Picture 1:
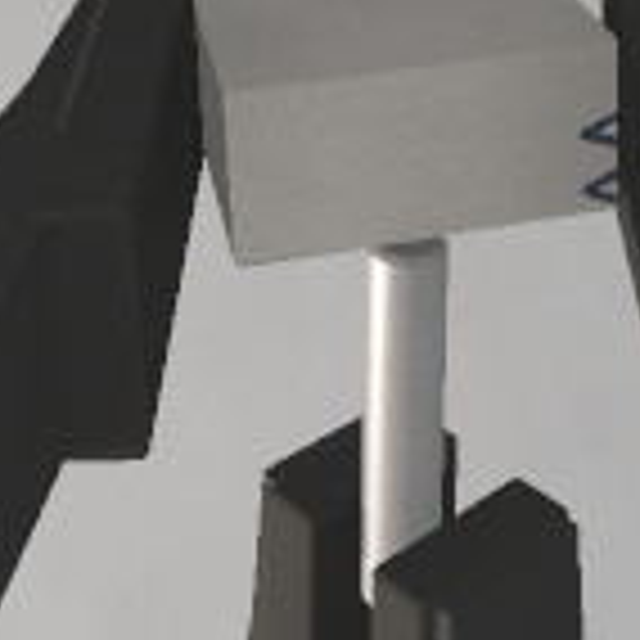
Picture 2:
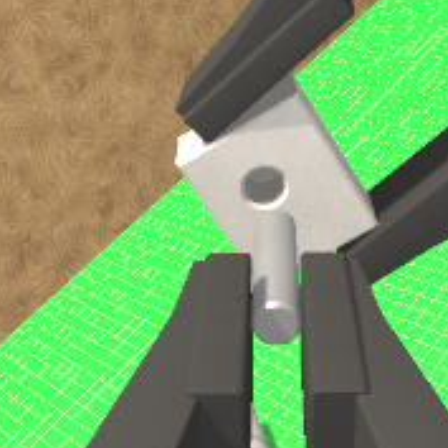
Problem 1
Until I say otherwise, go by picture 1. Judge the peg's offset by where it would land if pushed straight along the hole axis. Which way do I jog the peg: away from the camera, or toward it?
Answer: toward

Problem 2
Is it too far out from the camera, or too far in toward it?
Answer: Too far out from the camera, 2 mm.

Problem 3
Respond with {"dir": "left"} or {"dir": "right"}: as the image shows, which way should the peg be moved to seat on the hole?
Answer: {"dir": "left"}

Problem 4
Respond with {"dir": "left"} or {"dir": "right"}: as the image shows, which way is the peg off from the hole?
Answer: {"dir": "right"}

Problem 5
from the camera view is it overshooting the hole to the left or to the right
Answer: to the right

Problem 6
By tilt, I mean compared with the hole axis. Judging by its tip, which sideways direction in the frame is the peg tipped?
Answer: Right

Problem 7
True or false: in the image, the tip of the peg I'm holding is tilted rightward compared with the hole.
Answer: True

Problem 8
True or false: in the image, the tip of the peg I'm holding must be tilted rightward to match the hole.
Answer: False
